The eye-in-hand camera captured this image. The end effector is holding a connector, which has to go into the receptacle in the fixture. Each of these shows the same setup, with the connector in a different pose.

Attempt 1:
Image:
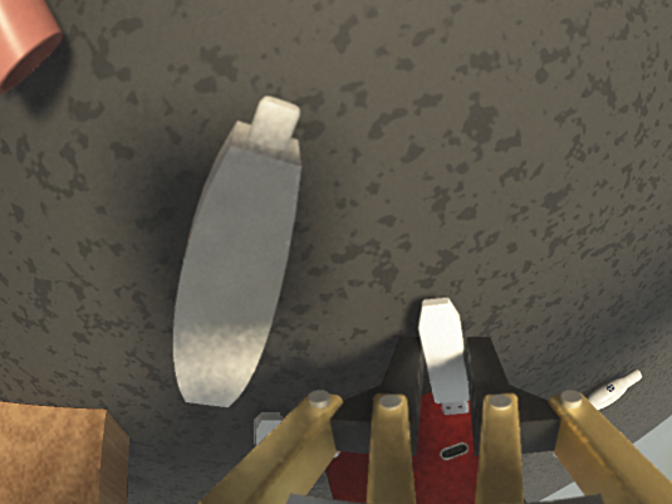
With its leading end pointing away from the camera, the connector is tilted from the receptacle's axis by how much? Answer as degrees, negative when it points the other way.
-17
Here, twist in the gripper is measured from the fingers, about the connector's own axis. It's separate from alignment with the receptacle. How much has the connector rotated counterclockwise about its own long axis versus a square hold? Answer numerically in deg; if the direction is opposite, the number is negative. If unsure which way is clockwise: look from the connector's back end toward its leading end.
-1
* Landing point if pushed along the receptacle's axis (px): (454, 432)
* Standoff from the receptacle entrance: 17.9 mm

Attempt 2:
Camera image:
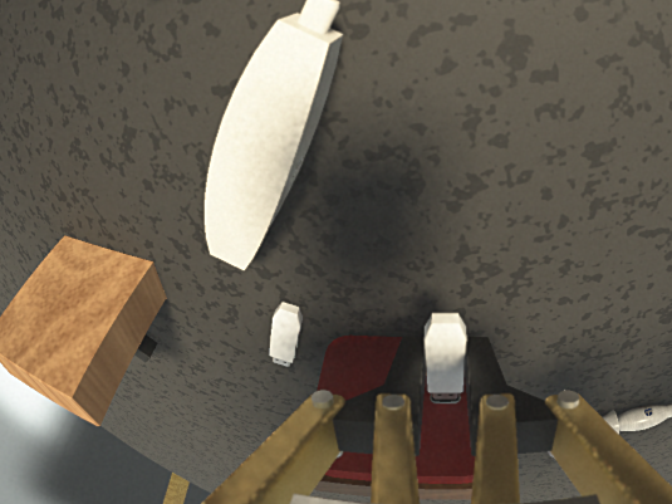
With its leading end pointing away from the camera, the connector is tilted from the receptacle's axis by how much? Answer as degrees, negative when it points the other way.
0
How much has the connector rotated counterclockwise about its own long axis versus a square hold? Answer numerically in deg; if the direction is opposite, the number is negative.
0
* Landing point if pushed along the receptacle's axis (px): (445, 397)
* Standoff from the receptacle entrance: 1.0 mm

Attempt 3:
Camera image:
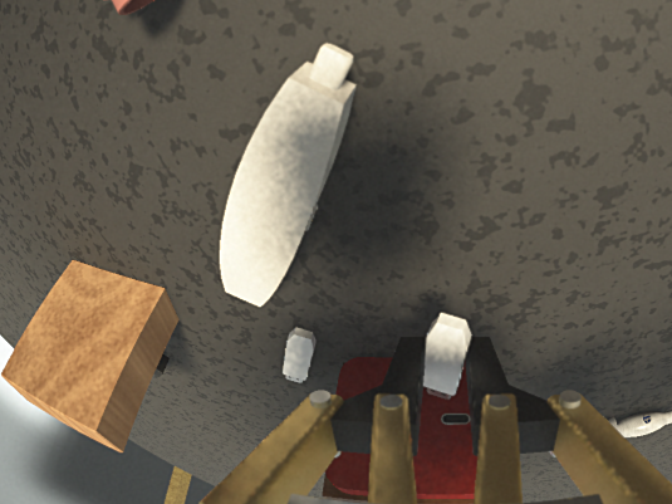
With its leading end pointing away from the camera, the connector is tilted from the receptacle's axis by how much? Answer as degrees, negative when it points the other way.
0
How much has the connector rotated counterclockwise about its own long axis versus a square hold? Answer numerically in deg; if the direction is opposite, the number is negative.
-18
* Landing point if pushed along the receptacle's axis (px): (439, 407)
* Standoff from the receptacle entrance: 11.8 mm

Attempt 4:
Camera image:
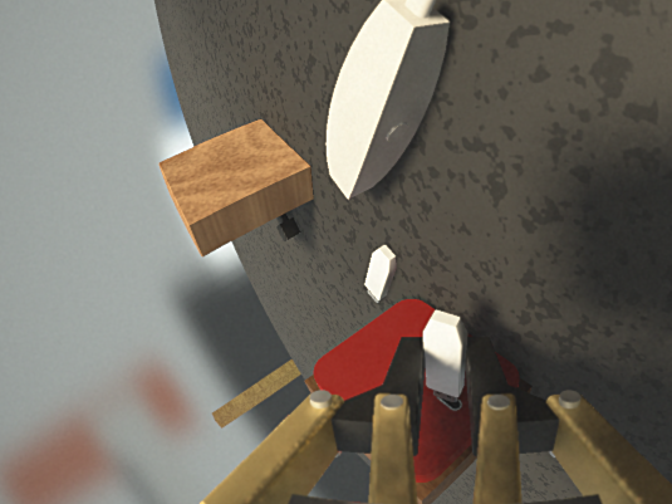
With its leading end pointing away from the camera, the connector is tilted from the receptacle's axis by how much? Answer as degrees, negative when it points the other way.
0
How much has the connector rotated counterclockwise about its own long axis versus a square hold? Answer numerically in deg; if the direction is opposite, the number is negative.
-22
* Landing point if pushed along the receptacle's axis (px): (445, 396)
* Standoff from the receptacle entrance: 0.2 mm

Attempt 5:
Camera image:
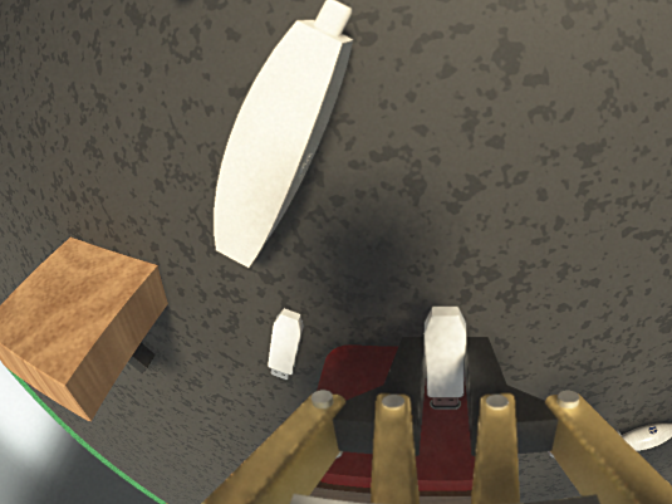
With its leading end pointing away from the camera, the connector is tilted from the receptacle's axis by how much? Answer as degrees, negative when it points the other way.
0
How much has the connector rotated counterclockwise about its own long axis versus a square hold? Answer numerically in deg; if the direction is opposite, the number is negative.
0
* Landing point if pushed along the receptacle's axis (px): (445, 404)
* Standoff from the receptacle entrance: 0.9 mm

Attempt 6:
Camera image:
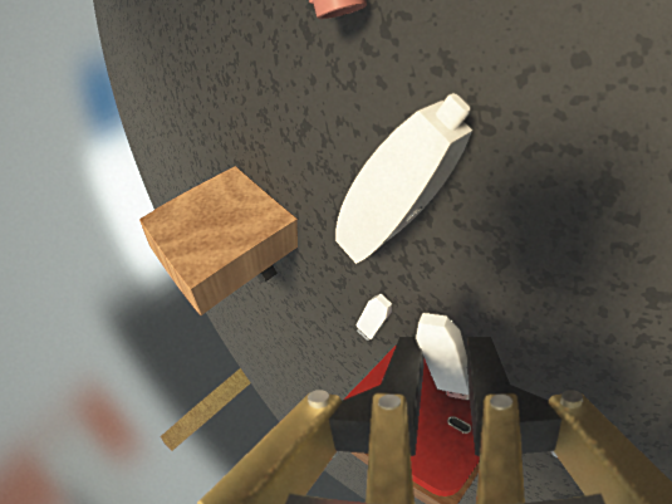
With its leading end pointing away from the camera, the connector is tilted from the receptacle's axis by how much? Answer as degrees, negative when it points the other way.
4
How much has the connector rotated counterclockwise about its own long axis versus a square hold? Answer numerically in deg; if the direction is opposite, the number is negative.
-18
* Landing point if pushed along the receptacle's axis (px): (451, 429)
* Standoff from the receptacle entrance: 29.8 mm

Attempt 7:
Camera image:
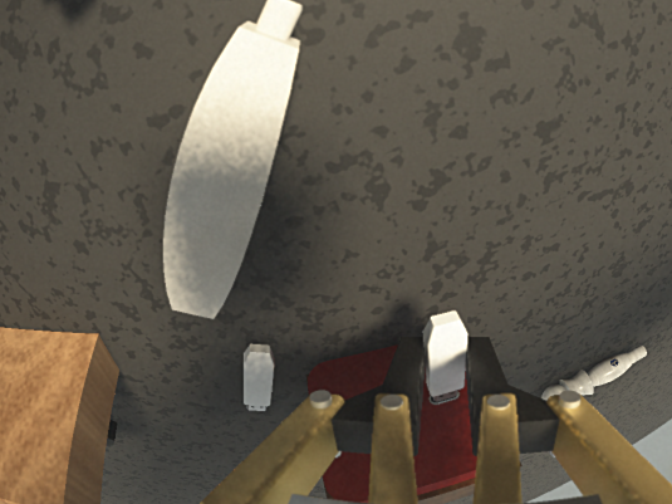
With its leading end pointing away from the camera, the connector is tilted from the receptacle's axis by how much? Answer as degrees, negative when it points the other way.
0
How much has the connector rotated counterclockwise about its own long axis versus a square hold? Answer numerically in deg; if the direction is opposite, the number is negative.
19
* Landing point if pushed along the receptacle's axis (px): (445, 396)
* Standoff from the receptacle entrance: 0.2 mm

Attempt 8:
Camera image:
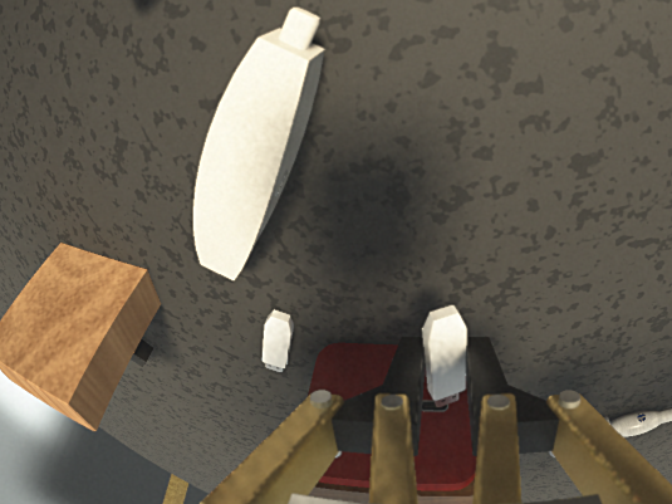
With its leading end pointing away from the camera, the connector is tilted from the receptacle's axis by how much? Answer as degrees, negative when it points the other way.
-5
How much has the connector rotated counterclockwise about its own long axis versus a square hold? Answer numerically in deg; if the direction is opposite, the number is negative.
24
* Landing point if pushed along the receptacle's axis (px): (447, 406)
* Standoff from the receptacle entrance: 4.1 mm
